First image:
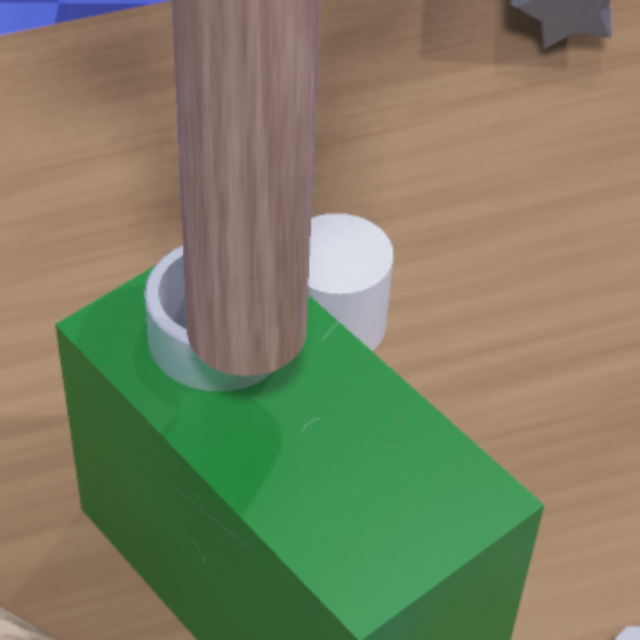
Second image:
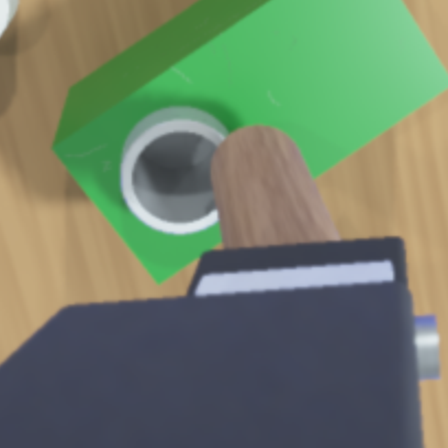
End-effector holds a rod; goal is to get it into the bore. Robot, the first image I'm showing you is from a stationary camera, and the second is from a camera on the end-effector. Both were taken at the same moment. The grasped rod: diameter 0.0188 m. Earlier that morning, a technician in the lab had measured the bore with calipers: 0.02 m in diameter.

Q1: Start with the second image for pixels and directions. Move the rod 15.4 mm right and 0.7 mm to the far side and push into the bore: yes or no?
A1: No. That move goes the wrong way. Shift the rod 15.4 mm left and 0.7 mm to the far side. Then slide it straight in.
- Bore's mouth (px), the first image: (218, 290)
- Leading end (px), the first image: (246, 328)
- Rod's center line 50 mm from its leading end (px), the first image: (246, 87)
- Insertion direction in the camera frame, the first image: [0.04, 0.65, 0.76]
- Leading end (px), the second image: (257, 170)
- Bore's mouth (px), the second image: (181, 178)
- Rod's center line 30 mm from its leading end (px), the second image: (273, 220)
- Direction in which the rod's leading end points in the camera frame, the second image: [-0.19, -0.24, 0.95]
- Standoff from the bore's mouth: 7.4 mm
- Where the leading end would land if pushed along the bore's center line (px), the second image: (254, 159)
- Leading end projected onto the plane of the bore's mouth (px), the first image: (246, 358)
